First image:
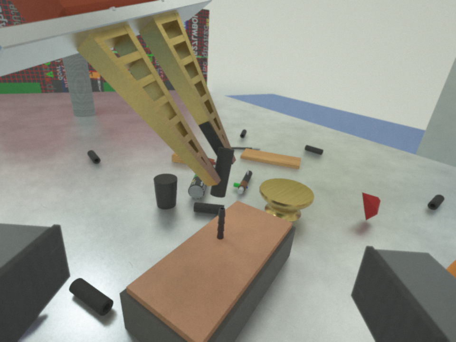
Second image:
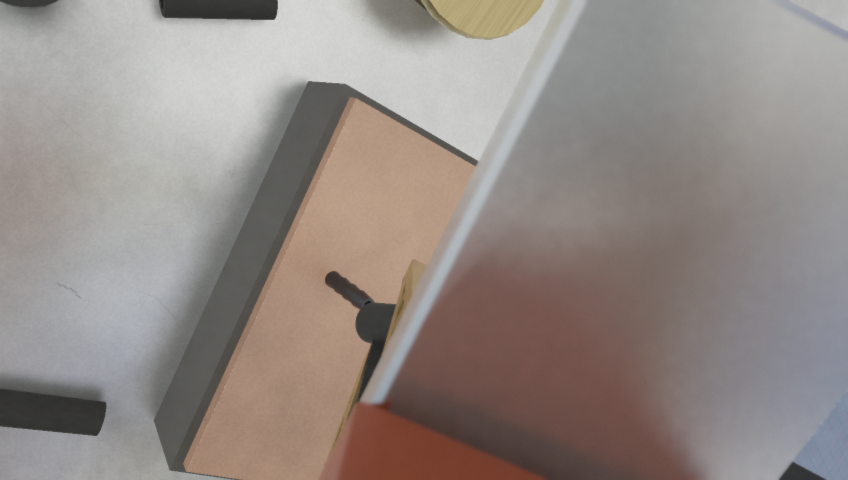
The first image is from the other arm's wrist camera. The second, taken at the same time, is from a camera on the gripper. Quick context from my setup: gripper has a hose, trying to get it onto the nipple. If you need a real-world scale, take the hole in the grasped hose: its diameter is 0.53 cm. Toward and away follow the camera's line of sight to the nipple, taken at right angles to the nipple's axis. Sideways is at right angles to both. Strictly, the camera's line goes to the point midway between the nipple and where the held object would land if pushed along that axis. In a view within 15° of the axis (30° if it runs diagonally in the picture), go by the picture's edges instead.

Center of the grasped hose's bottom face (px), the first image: [217, 195]
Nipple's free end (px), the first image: [222, 208]
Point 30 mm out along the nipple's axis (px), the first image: [225, 167]
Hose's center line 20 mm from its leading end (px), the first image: [223, 164]
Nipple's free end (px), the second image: [368, 305]
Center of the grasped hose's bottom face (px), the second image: [372, 322]
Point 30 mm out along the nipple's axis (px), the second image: [427, 349]
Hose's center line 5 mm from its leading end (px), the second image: [383, 324]
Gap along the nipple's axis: 9.9 mm
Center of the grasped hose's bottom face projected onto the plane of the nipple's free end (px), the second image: [355, 309]
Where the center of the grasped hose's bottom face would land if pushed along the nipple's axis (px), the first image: [216, 208]
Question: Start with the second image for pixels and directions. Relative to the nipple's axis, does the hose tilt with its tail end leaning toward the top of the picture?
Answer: Yes
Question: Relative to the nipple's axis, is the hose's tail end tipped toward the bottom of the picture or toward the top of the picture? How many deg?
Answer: 15 degrees up
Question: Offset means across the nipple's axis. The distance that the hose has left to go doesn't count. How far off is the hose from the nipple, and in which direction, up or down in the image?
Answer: 2.7 mm down
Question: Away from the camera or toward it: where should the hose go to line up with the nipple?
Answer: Away from it
